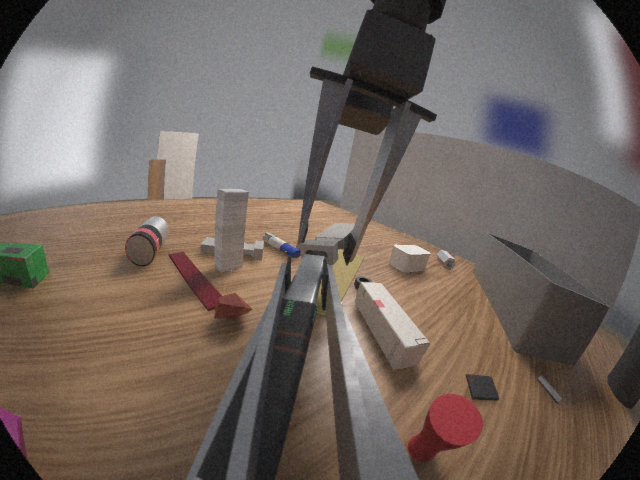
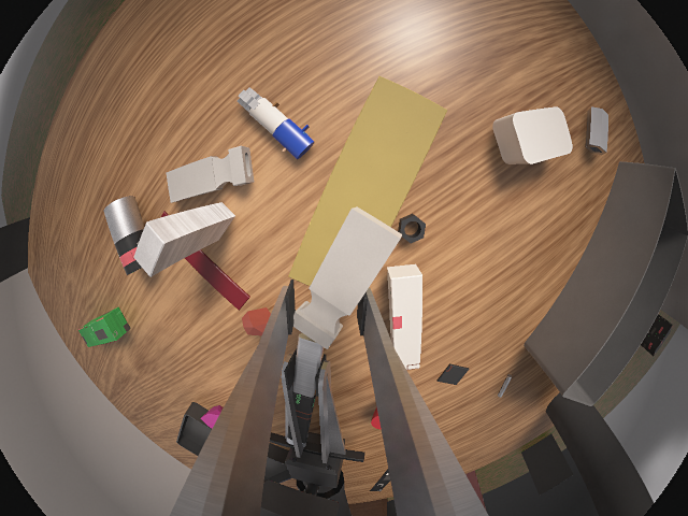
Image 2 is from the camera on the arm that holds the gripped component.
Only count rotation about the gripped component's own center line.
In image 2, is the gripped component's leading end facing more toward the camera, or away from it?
Away
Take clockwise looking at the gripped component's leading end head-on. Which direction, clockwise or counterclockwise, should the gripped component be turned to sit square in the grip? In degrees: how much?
24° clockwise
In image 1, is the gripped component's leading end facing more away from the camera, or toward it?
Toward
